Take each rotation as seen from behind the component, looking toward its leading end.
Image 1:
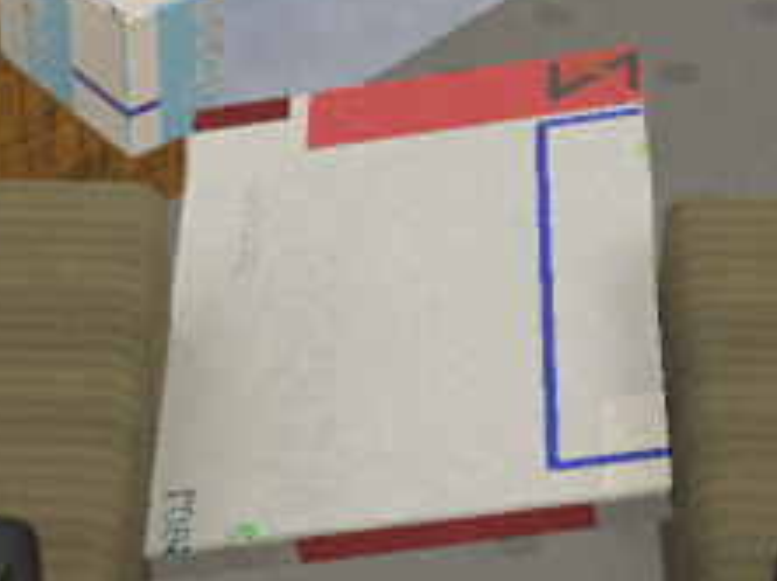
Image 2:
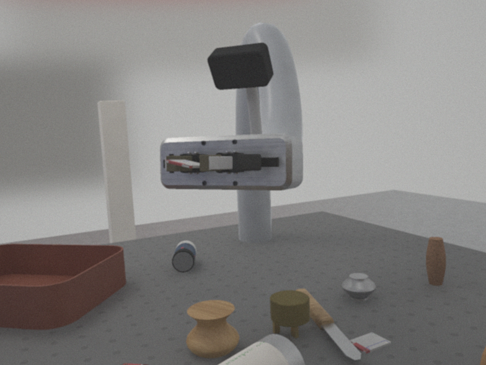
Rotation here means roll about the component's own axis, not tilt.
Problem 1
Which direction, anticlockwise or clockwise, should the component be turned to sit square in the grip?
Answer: Clockwise
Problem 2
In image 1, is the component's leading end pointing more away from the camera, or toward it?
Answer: Away
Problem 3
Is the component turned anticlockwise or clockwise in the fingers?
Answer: Anticlockwise
